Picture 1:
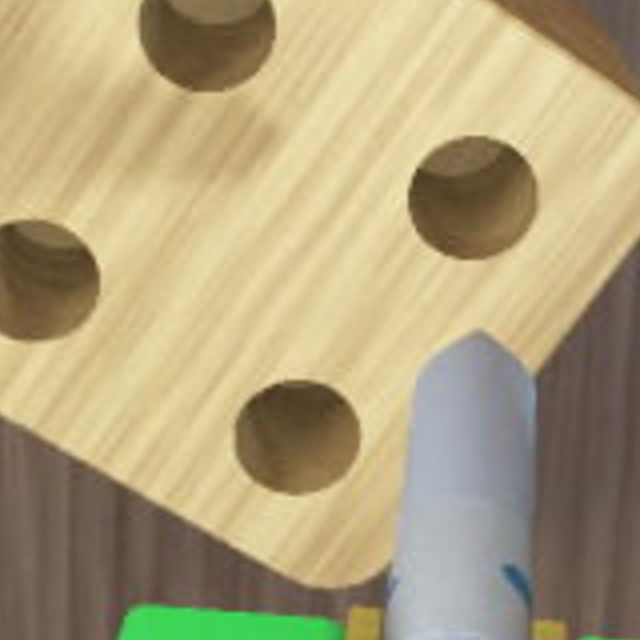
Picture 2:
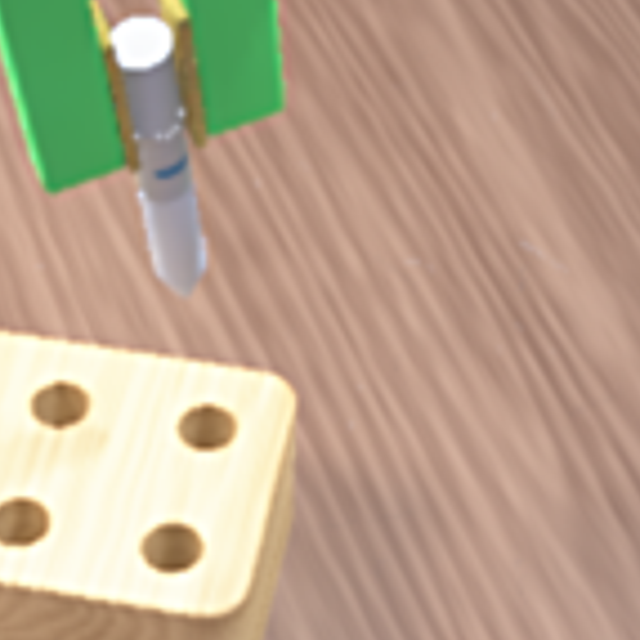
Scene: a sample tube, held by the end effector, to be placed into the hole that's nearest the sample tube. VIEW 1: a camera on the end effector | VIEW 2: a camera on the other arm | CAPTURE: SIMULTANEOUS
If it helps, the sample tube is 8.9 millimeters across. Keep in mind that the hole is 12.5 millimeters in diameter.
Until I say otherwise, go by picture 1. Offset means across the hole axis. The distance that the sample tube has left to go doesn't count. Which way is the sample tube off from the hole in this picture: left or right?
left
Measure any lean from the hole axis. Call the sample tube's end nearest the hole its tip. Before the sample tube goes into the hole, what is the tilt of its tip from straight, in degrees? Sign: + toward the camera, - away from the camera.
+4°
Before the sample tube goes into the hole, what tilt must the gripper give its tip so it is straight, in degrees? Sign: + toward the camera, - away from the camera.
-4°
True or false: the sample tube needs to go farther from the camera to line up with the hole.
True
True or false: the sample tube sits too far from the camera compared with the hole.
False
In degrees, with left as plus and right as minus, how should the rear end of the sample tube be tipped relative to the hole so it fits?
-8°
